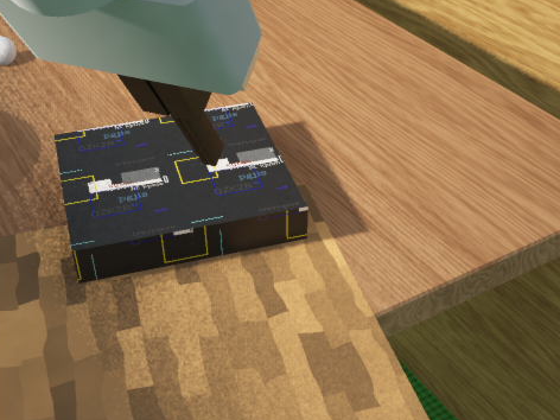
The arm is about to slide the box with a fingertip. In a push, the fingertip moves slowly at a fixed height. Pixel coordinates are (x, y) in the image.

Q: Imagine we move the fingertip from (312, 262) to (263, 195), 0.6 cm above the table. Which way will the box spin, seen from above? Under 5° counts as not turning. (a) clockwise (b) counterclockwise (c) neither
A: b
